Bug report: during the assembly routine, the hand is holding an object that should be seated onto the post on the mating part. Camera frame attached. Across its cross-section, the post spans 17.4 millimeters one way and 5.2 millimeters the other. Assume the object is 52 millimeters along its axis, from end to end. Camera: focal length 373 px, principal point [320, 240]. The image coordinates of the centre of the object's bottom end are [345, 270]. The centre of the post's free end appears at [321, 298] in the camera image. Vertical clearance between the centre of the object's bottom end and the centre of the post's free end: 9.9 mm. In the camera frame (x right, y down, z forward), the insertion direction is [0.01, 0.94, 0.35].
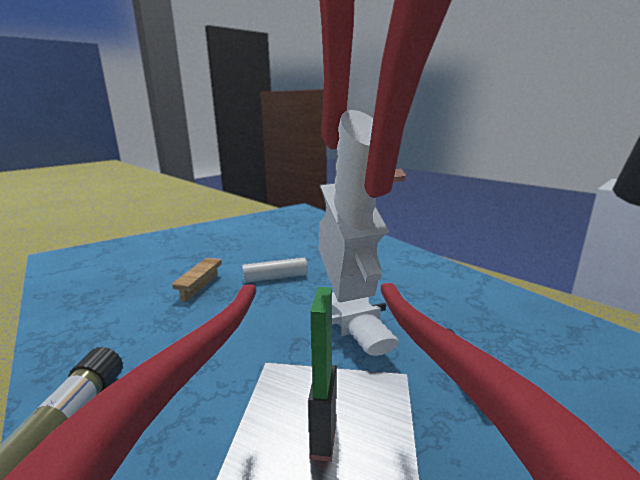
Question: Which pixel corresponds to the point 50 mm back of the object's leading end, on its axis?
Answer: [361, 135]

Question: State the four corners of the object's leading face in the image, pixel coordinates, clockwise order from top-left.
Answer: [318, 248], [351, 242], [376, 296], [338, 303]

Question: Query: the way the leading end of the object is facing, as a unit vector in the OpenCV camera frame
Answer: [-0.03, 0.72, 0.69]

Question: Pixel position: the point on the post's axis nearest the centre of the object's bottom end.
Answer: [321, 272]

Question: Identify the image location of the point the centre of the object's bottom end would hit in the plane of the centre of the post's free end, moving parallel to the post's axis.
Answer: [345, 296]

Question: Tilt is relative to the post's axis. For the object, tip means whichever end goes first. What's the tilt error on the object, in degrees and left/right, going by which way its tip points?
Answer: 3° left

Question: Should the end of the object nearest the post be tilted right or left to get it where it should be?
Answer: right

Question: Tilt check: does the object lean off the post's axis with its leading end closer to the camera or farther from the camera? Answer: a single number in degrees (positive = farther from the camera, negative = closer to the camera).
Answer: 23

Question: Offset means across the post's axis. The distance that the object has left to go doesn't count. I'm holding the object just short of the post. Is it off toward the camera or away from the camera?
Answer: It's off away from the camera.

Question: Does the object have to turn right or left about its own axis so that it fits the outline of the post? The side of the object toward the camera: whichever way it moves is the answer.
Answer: left

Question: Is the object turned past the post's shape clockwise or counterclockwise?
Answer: counterclockwise

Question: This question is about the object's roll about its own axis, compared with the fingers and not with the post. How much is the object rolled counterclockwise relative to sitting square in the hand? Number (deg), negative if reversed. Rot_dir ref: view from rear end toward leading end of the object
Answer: -9

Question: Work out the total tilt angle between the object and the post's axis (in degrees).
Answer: 24°
